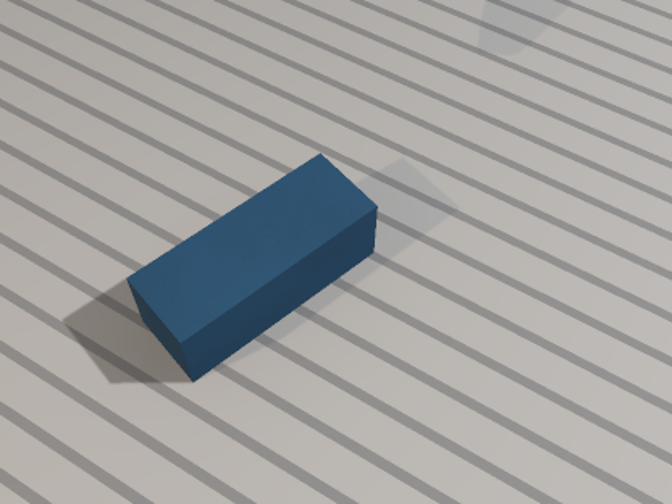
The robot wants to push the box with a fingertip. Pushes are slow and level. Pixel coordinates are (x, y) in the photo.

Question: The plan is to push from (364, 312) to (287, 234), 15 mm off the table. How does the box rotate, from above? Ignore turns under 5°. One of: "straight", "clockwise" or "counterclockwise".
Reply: counterclockwise
